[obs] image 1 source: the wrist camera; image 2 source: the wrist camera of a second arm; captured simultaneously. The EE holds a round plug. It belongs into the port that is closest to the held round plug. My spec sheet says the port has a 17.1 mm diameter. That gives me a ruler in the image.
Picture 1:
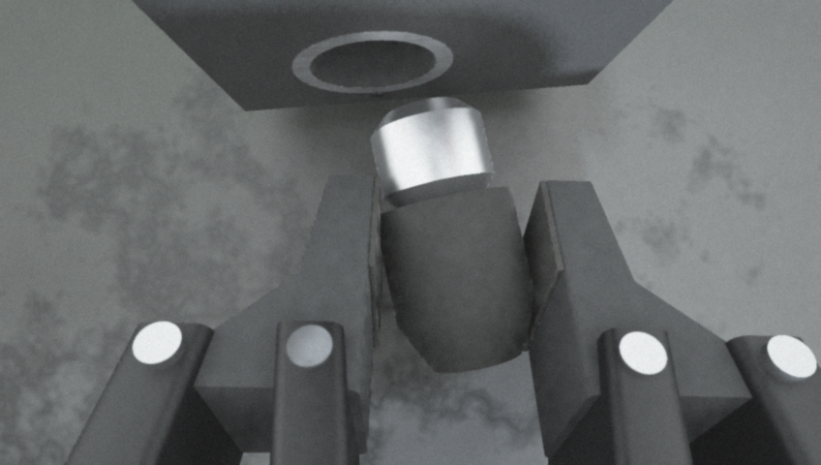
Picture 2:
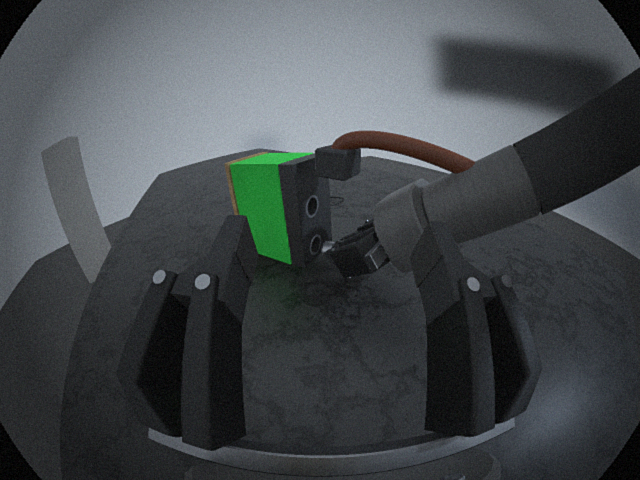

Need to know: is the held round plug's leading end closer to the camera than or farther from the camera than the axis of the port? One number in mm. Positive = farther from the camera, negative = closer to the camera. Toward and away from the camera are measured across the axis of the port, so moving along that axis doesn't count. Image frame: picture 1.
6.7
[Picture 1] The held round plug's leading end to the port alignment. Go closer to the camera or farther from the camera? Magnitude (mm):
Closer, 6.7 mm
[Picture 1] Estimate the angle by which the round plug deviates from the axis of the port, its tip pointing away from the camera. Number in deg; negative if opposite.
0
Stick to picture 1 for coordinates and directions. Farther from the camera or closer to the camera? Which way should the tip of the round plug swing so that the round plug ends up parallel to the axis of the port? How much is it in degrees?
0 degrees
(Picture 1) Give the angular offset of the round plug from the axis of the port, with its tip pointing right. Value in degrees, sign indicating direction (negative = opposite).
-7
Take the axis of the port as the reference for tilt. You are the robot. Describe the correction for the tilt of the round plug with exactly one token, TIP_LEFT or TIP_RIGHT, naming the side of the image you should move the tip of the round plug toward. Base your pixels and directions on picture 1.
TIP_RIGHT
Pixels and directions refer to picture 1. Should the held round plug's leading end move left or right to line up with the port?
Left
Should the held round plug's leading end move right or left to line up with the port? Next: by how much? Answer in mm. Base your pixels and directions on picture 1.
Left, 6.3 mm
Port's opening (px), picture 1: (373, 66)
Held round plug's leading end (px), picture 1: (422, 111)
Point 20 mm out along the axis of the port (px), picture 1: (385, 213)
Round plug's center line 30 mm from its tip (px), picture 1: (466, 312)
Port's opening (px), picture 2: (315, 244)
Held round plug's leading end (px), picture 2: (323, 248)
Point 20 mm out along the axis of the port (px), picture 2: (333, 249)
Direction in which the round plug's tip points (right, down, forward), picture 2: [-0.92, -0.14, 0.37]
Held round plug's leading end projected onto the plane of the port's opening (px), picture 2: (319, 247)
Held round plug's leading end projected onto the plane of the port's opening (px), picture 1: (419, 79)
